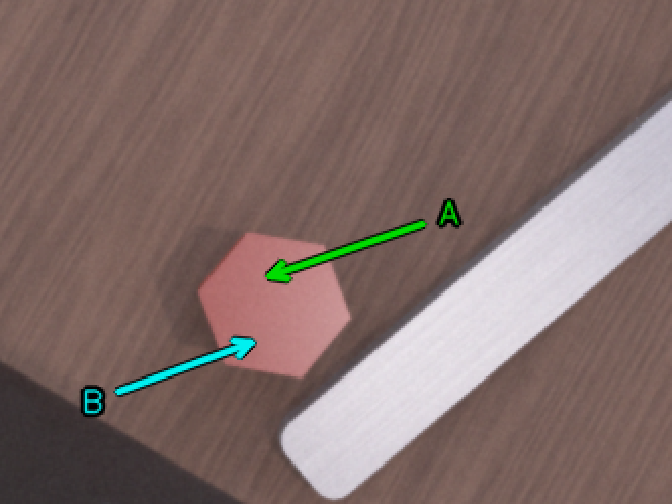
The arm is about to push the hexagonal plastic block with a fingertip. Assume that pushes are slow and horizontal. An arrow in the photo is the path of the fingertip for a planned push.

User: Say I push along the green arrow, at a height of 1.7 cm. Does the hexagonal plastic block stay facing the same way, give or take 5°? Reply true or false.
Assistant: false
